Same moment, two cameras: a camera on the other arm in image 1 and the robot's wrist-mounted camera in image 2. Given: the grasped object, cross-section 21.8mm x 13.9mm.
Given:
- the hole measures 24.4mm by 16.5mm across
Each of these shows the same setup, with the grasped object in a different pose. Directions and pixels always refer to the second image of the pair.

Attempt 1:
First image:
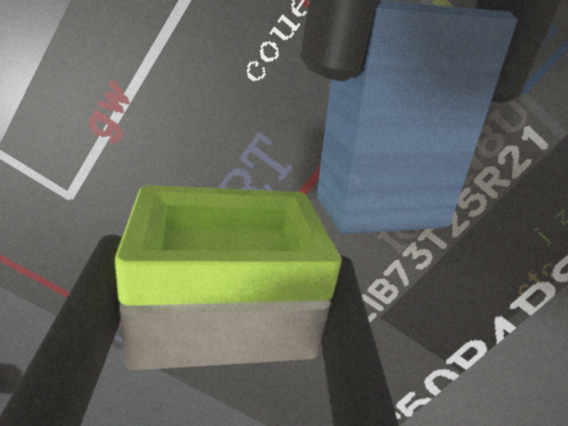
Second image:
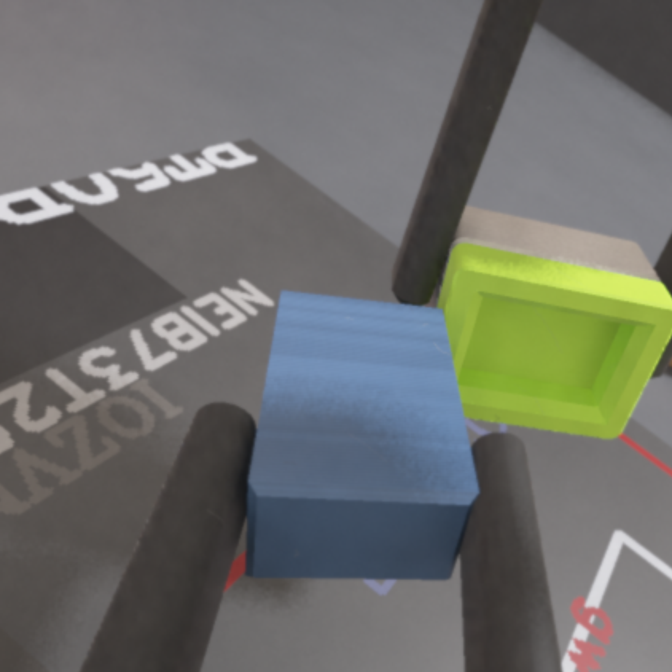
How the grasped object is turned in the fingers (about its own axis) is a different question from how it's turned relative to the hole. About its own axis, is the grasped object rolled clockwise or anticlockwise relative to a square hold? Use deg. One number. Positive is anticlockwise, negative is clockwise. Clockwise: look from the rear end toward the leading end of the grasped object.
-2
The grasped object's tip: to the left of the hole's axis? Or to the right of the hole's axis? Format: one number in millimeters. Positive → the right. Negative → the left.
-27.5
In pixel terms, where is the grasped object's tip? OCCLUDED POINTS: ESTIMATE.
x=357, y=337
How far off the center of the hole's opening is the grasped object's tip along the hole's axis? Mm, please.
1.7 mm

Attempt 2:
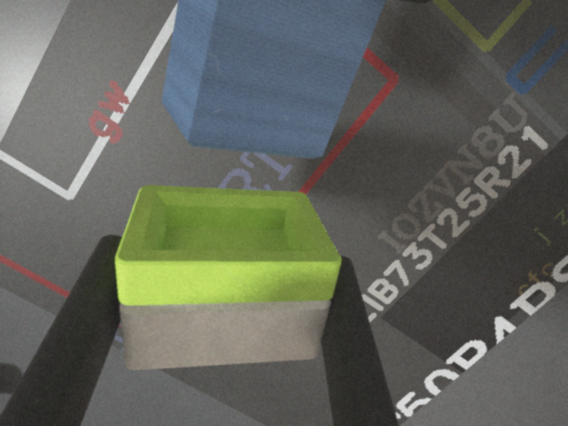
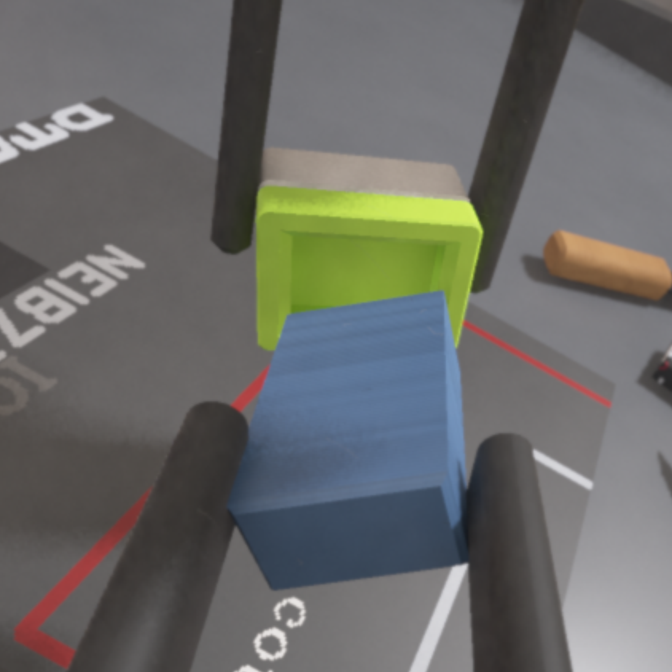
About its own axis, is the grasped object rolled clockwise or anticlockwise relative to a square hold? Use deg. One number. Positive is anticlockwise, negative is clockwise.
19
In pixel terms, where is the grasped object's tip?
x=377, y=340
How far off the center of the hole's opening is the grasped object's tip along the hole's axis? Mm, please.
16.4 mm

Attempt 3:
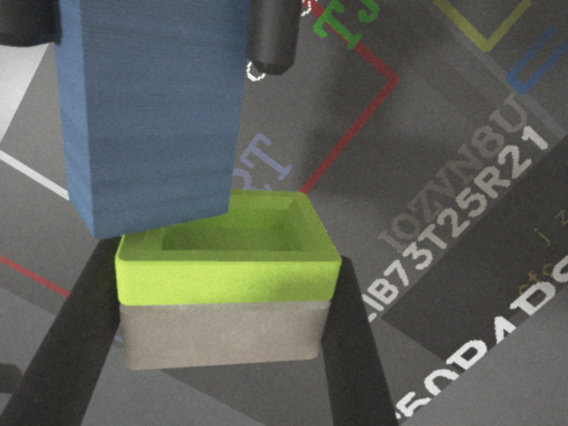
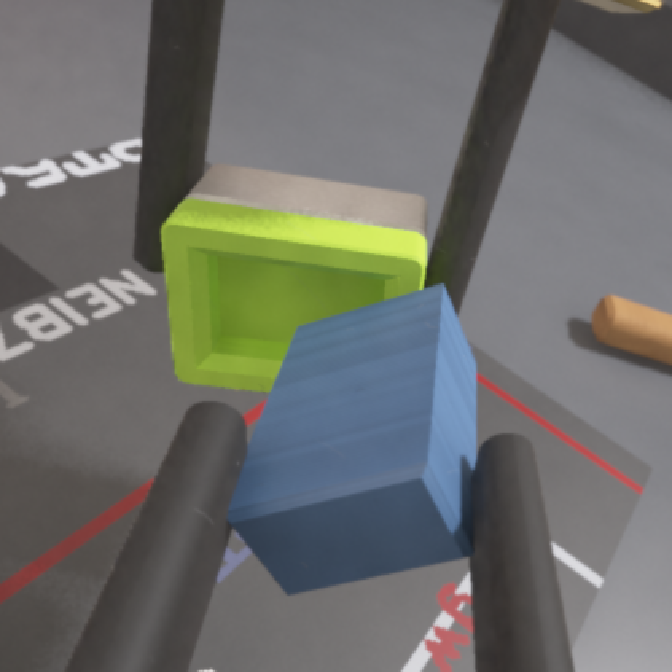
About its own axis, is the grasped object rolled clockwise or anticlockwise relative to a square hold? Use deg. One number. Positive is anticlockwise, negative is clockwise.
29
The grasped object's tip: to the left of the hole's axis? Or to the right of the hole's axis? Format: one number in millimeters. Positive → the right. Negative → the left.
13.6
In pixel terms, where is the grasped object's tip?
x=389, y=341
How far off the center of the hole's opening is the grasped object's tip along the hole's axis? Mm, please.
1.5 mm
